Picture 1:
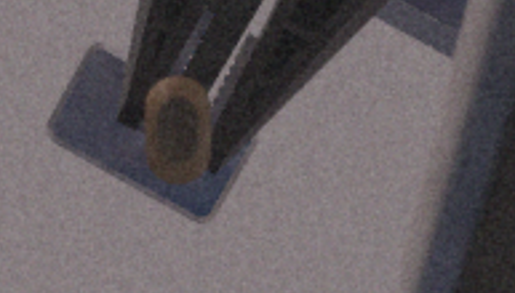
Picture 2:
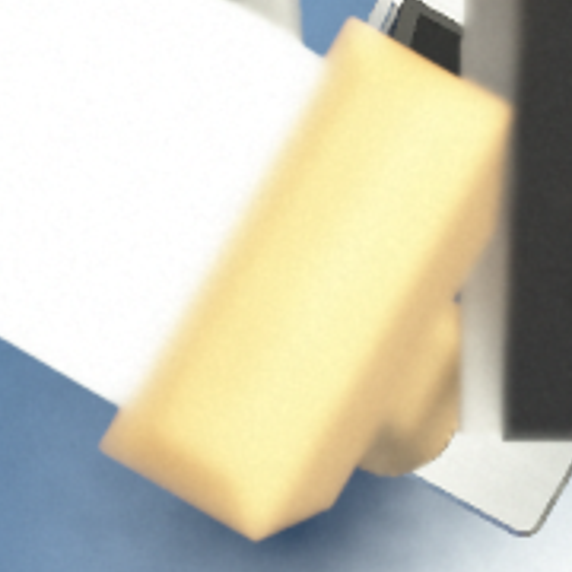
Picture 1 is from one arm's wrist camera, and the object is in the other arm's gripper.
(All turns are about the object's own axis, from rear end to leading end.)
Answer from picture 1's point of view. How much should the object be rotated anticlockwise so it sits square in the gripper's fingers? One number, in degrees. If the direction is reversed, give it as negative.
-30
